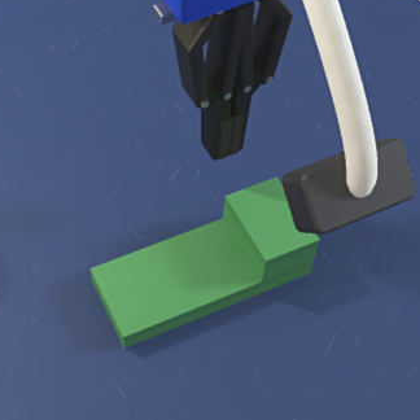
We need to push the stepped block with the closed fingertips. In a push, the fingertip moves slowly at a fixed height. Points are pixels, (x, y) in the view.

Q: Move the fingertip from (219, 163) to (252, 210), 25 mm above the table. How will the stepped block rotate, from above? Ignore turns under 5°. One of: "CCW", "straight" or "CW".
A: CW
